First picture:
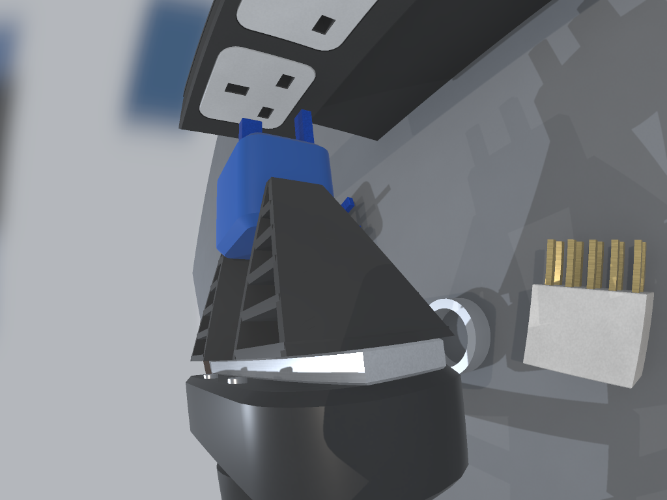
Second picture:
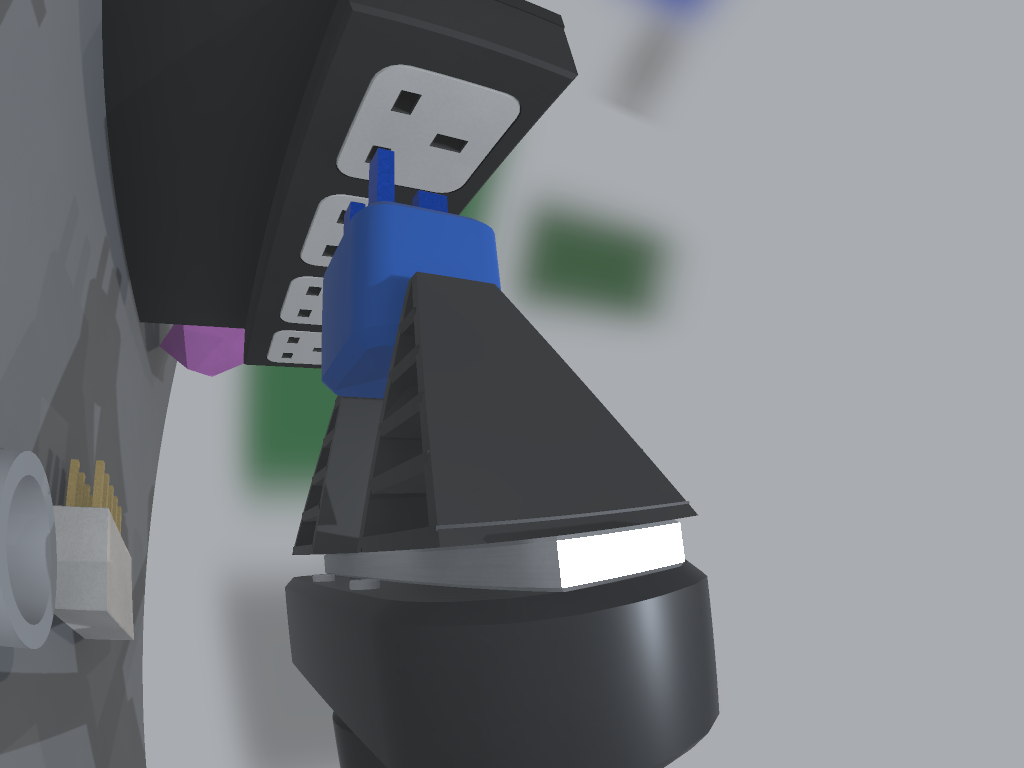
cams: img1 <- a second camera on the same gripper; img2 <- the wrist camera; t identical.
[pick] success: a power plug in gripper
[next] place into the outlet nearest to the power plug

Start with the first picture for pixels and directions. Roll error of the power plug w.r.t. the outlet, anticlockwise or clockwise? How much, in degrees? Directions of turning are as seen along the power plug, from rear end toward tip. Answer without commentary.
Clockwise, 0.6 deg
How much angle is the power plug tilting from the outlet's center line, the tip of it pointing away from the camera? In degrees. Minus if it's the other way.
-0.1
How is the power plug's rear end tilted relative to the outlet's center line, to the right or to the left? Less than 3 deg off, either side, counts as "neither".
neither
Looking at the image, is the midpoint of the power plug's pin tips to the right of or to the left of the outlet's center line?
Right
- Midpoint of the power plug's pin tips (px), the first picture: (268, 125)
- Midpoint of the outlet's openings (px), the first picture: (254, 93)
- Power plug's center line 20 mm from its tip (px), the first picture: (269, 168)
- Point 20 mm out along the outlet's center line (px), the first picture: (253, 130)
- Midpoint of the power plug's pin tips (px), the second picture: (402, 190)
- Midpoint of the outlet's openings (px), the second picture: (423, 137)
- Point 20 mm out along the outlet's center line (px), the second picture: (427, 194)
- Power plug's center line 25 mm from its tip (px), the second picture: (404, 275)
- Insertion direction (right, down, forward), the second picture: [-0.12, -0.95, 0.29]
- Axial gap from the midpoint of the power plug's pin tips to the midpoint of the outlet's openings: 18 mm
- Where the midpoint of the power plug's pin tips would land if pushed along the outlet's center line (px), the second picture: (401, 139)
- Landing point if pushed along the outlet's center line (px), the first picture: (268, 92)
